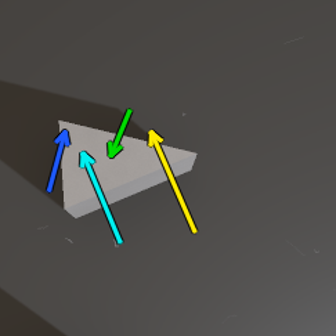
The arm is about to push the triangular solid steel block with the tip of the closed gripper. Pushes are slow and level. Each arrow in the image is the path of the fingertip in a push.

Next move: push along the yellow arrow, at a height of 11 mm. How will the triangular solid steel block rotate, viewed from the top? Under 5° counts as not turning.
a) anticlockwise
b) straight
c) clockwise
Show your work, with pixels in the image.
The push goes from [194, 231] to [151, 132].
In the image, it goes mostly up.
The center of mass is at [109, 169].
The push's line passes right of the center of mass.
Pushing up, right of the center of mass, turns it counterclockwise.
Answer: a
